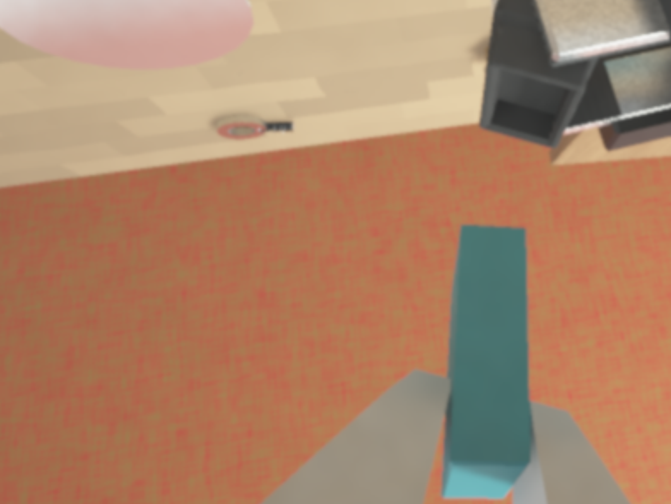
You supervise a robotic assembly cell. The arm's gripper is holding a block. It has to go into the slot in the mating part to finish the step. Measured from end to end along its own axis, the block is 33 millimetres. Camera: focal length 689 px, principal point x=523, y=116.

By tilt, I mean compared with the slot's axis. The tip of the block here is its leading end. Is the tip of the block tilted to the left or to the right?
The tip is tilted to the left.
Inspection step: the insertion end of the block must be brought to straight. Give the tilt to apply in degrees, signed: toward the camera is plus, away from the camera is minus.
17°
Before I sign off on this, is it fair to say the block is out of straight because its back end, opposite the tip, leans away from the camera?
No
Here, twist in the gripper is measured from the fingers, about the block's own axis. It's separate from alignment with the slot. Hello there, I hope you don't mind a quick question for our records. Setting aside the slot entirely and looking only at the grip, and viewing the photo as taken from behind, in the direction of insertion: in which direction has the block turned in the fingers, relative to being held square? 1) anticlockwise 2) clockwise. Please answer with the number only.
1
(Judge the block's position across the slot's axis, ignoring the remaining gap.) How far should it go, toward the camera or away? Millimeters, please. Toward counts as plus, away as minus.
-7.8 mm
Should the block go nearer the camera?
No
